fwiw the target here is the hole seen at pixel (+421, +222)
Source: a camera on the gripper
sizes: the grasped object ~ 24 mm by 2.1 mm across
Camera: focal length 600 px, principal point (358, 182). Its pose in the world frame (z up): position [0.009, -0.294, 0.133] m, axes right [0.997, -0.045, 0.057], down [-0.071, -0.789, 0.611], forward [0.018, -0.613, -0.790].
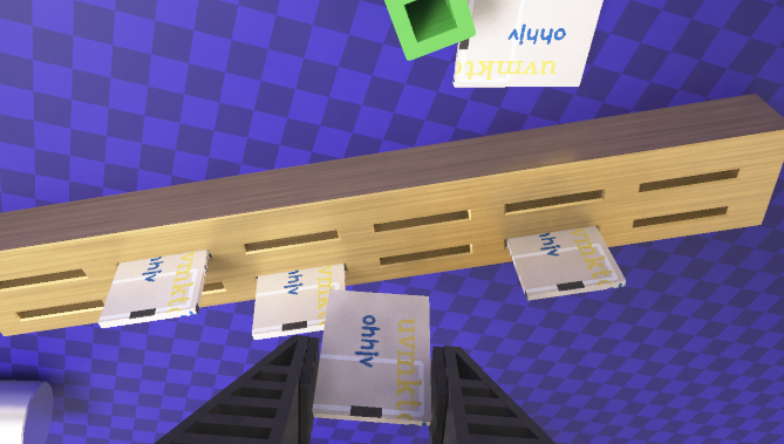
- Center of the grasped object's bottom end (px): (378, 295)
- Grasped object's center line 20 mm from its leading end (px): (374, 367)
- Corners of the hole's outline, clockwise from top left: (373, 225), (468, 211), (469, 219), (374, 233)
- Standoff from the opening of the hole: 18.0 mm
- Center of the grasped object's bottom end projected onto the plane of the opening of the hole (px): (373, 243)
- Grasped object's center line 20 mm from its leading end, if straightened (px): (386, 365)
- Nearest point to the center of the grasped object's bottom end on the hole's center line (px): (432, 273)

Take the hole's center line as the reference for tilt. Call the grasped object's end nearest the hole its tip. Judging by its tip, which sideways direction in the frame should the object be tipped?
Left

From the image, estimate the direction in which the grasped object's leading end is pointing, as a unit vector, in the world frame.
[0.13, 0.03, -0.99]

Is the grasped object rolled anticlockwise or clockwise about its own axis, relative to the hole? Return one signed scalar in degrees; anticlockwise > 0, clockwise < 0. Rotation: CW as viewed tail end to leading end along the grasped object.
-10

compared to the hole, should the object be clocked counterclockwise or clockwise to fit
counterclockwise

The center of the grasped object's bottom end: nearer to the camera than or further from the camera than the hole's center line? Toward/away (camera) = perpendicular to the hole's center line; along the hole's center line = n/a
Further

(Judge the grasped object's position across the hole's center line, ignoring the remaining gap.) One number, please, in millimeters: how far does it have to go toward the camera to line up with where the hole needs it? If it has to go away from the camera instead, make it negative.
+4.9 mm

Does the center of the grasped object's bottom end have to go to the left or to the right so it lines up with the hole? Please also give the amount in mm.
Right, 13.3 mm

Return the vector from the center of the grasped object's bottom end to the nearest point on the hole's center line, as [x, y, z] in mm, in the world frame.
[12.7, 6.3, 0.0]

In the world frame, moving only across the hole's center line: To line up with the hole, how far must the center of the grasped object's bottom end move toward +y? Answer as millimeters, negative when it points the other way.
6.3
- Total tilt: 8°
